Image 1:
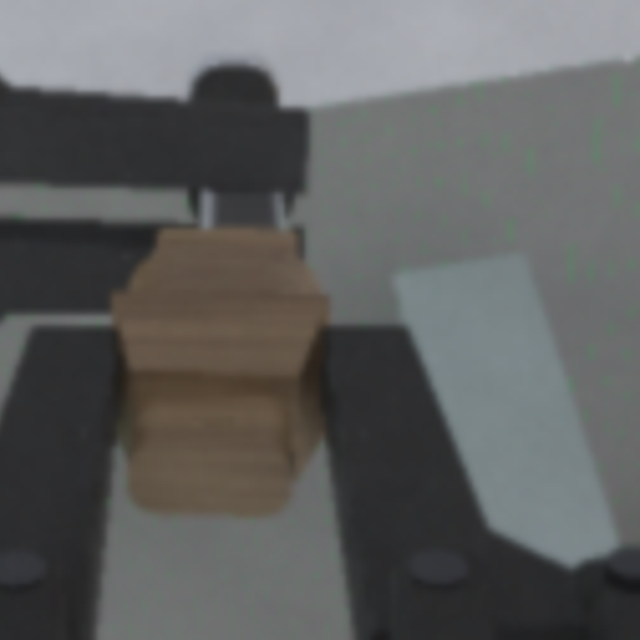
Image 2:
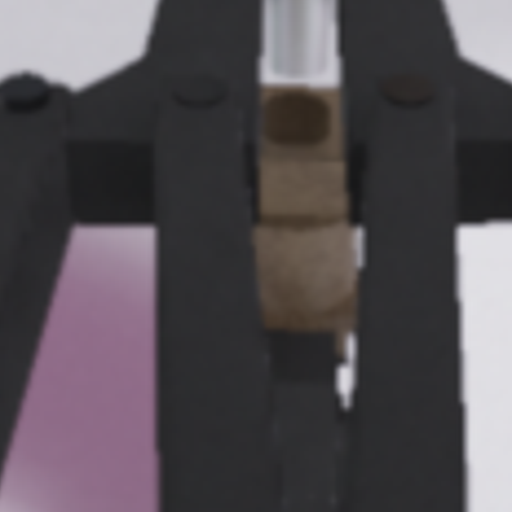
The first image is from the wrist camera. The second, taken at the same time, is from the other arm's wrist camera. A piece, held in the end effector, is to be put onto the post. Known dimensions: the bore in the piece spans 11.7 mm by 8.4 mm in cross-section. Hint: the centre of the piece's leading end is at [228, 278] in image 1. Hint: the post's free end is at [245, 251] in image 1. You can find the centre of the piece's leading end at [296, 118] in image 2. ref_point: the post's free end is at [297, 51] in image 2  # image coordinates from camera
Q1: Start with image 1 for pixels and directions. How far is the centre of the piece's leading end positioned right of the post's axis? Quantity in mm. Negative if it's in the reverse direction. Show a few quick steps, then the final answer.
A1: Leading end at [228, 278], post at [245, 251]
Gap along the axis ≈ 8.5 mm
Pushed straight on, it lands at [226, 251]
Its miss has a component of 18.4 px left
Scale that way ≈ 8.11 px/mm
Offset = 18.4 / 8.11 = 2.3 mm
Answer: -2.3
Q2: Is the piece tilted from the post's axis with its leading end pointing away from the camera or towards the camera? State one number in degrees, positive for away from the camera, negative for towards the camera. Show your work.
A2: Leading end at [228, 278]
30 mm back along its center line: [217, 399]
If it were straight, that would be at [232, 394]
The difference has a component of 4.8 px away from the camera
At about 8.8 px/mm, that's 4.8 / 8.8 = 0.5 mm
Its rear end leans asin(0.5 / 30) = 1° that way, so its leading end points towards the camera
Answer: -1
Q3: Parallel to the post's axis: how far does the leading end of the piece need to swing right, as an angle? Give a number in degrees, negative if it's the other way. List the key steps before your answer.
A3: Leading end at [228, 278]
30 mm back along its center line: [217, 399]
If it were straight, that would be at [232, 394]
The difference has a component of 16.2 px left
At about 9.9 px/mm, that's 16.2 / 9.9 = 1.6 mm
Its rear end leans asin(1.6 / 30) = 3° that way, so its leading end points right
Answer: -3
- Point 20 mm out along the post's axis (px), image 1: [250, 317]
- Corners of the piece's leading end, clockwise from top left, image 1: [159, 227], [297, 229], [295, 328], [160, 326]
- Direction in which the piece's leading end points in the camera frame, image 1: [0.07, -0.40, 0.91]
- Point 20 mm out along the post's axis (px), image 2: [297, 177]
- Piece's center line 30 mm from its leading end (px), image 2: [290, 298]
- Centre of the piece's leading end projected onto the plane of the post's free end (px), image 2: [296, 62]
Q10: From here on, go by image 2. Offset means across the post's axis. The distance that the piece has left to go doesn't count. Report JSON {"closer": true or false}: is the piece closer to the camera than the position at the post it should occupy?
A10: {"closer": true}
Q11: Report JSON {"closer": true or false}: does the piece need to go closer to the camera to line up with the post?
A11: {"closer": false}
